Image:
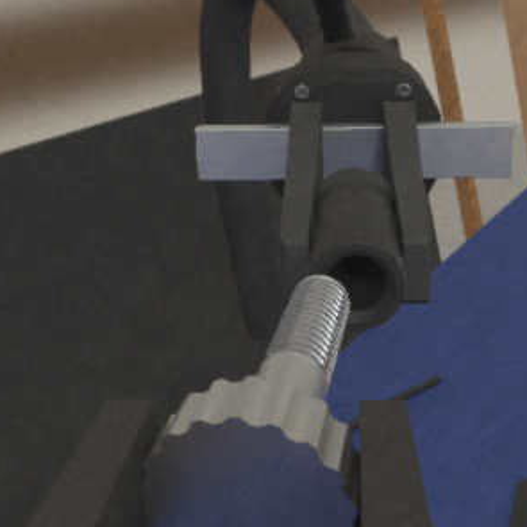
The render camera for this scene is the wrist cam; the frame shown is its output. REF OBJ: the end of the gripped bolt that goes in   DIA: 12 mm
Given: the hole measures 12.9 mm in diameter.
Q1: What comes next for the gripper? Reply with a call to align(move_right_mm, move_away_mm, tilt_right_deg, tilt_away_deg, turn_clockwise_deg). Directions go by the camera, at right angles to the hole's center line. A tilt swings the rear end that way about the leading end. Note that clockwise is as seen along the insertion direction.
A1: align(7.0, -0.1, 8, 0, 0)

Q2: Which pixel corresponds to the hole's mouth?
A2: (356, 287)

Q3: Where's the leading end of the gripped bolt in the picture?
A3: (321, 300)

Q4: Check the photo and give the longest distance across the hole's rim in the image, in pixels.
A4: 62 px

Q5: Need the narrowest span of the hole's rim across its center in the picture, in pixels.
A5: 56 px

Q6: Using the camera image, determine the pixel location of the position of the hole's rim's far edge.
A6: (355, 315)

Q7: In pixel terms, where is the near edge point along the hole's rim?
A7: (357, 259)

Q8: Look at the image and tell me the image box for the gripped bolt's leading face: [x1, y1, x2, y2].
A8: [293, 274, 349, 326]

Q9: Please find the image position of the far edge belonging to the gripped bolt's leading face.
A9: (320, 326)

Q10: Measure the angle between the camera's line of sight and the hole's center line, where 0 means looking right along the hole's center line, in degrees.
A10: 28°

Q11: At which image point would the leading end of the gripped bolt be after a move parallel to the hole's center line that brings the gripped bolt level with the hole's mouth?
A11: (322, 287)

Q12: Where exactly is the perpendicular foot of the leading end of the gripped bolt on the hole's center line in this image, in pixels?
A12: (356, 301)
